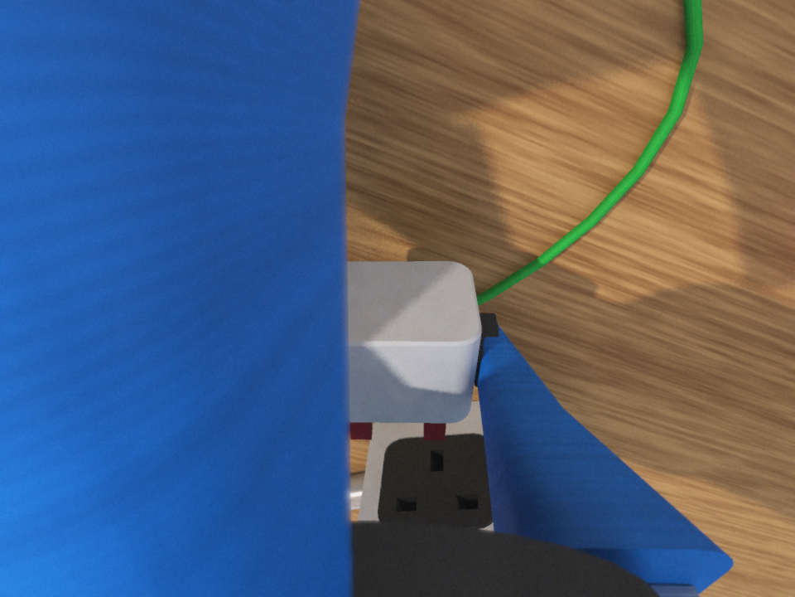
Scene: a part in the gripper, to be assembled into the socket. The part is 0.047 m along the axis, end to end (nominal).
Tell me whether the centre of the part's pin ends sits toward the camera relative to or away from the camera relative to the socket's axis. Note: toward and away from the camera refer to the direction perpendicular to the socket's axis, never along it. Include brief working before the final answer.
Leading end at (398, 408), socket at (436, 478)
Gap along the axis ≈ 41.8 mm
Pushed straight in, it lands at (423, 479)
Its miss has a component of 3.5 px away from the camera
Scale that way ≈ 2.44 px/mm
Offset = 3.5 / 2.44 = 1.4 mm
Final answer: away
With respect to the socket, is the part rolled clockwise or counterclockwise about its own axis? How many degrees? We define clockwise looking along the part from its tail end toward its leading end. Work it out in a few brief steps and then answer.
Across its leading end, its midline runs from (354, 408) to (442, 409)
Matched to the socket, that would run from (354, 406) to (442, 411)
So it's rolled about 3° counterclockwise
Final answer: counterclockwise, 3 degrees
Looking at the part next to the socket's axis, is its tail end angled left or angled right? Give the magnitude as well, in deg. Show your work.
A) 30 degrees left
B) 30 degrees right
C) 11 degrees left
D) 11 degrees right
Leading end at (398, 408)
30 mm back along its center line: (396, 344)
If it were straight, that would be at (374, 341)
The difference has a component of 19.8 px right
At about 3.57 px/mm, that's 19.8 / 3.57 = 5.5 mm
Its tail end leans asin(5.5 / 30) = 11° that way, so its leading end points left
Final answer: D
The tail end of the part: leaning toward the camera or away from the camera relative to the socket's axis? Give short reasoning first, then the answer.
Leading end at (398, 408)
30 mm back along its center line: (396, 344)
If it were straight, that would be at (374, 341)
The difference has a component of 7.8 px toward the camera
At about 2.33 px/mm, that's 7.8 / 2.33 = 3.3 mm
Its tail end leans asin(3.3 / 30) = 6° that way, so its leading end points away from the camera
Final answer: toward
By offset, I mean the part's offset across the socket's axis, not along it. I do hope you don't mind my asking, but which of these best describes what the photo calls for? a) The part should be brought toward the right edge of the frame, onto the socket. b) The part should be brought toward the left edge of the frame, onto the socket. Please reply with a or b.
a
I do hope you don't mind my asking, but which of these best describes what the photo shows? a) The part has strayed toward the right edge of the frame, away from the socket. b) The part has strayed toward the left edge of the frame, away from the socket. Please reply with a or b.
b
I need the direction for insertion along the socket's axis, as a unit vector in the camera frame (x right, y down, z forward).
[0.23, 0.78, 0.58]
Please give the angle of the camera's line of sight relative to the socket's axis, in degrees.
32 degrees
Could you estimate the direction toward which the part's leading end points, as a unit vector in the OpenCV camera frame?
[0.02, 0.76, 0.65]
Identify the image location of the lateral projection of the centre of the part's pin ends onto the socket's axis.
(413, 407)
